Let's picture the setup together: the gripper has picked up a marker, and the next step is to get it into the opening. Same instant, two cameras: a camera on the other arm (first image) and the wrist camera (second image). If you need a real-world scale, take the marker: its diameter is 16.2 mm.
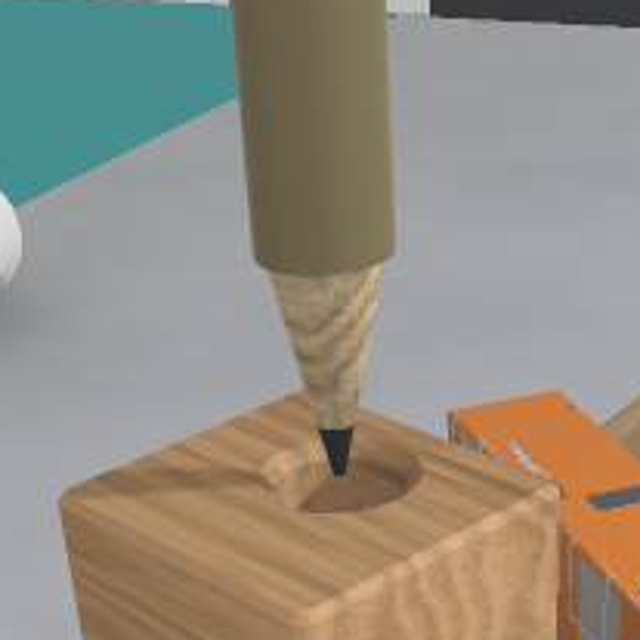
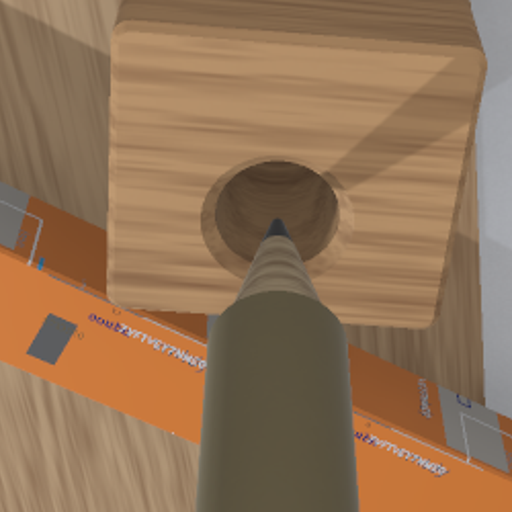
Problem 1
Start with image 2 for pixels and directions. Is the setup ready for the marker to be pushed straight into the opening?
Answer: Yes. It's lined up and straight, so slide it straight in.
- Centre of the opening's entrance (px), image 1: [339, 474]
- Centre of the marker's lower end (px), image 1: [339, 473]
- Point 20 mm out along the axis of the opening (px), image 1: [328, 316]
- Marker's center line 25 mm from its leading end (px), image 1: [326, 272]
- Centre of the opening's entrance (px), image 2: [277, 222]
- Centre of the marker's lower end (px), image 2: [277, 223]
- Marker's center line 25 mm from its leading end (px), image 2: [277, 336]
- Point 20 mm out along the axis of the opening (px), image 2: [277, 310]
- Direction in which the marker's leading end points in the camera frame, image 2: [0.00, -0.56, 0.83]
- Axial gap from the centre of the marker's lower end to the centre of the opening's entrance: 0.2 mm
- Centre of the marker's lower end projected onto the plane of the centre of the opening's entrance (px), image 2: [277, 222]
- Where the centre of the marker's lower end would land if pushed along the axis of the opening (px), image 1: [339, 474]
